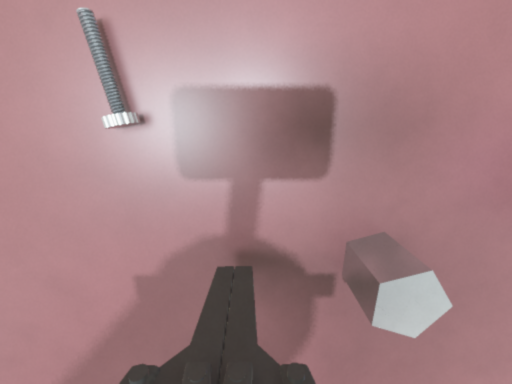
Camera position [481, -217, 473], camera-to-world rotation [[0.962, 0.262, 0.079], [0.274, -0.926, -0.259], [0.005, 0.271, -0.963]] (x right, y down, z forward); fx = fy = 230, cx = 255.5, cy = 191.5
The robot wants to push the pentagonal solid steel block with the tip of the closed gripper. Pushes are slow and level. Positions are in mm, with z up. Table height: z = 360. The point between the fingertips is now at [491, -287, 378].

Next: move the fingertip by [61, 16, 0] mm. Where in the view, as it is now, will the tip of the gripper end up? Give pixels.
[365, 278]

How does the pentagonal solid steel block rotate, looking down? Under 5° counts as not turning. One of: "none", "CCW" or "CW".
none

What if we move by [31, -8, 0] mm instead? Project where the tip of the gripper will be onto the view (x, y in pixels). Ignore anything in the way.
[290, 305]

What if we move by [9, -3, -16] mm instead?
[252, 267]

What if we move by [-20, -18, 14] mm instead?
[176, 321]
